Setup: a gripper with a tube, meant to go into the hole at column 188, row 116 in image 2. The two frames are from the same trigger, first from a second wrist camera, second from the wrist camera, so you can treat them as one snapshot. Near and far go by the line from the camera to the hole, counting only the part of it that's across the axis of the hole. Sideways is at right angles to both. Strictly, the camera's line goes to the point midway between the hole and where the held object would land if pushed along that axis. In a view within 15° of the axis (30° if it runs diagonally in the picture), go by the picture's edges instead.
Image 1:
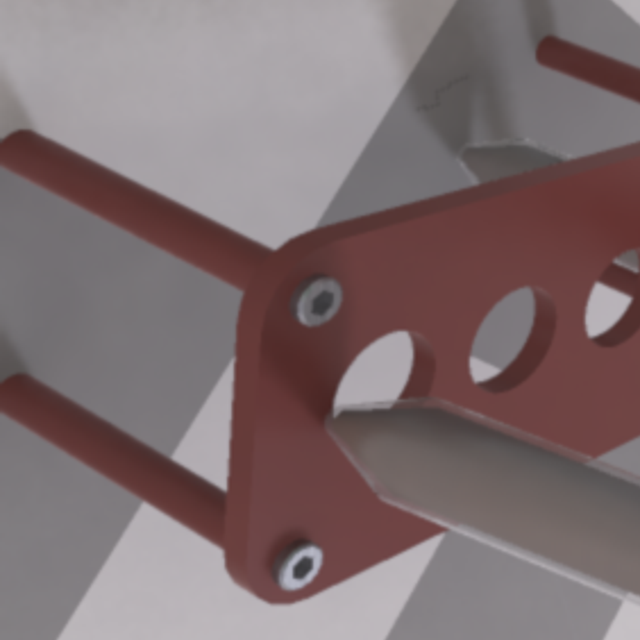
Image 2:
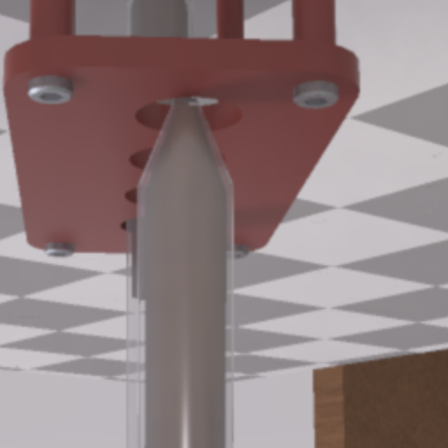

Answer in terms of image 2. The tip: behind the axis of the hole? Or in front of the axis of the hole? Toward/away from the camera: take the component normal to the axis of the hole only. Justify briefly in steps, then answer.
Image 2: tip at (186,100), hole at (188,116)
Image 1: tip at (334,418), hole at (386,389)
Let g be the gap along the axis, d the offset away from image 2's camera, and s the offset to the right in image 2
s ≈ -0.3 mm
In image 2 it looks -1.8 mm out along the axis: 0.95 g + 0.33 d = -1.8
In image 1 it looks 4.8 mm across the axis (down is positive): -0.69 d - 0.72 s = 4.8
Solving: g = 0.4 mm, d = -6.6 mm
Answer: In front
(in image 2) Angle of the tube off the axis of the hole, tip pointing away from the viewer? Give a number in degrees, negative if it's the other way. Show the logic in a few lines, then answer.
If it were straight, the tube would be seen about 70° from end-on
It's seen about 79° from end-on
Its tail end leans 79 - 70 = 9° away from the viewer, so its tip points toward the viewer
Answer: -9
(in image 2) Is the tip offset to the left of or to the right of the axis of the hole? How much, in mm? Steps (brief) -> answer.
Tip at (186,100), hole at (188,116)
Gap along the axis ≈ 0.3 mm
Pushed straight in, it lands at (185,97)
Its miss has a component of 2.8 px to the left
Scale that way ≈ 8.44 px/mm
Offset = 2.8 / 8.44 = 0.3 mm
Answer: 0.3 mm left
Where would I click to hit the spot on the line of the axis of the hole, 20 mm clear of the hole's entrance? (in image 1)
(522,460)
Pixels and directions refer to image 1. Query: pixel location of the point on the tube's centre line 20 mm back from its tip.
(494,482)
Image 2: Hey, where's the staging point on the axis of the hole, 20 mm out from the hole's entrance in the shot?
(190,277)
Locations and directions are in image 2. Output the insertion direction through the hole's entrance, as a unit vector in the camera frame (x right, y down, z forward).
[-0.01, -0.99, 0.17]
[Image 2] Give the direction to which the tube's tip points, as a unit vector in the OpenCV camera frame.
[0.00, -1.00, 0.02]
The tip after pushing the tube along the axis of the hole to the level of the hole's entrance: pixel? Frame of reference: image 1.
(332,417)
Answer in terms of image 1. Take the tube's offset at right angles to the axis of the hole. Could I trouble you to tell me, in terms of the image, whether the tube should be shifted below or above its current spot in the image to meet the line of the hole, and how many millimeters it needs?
Above, 4.9 mm
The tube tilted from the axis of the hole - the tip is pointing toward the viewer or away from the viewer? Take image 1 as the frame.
Toward
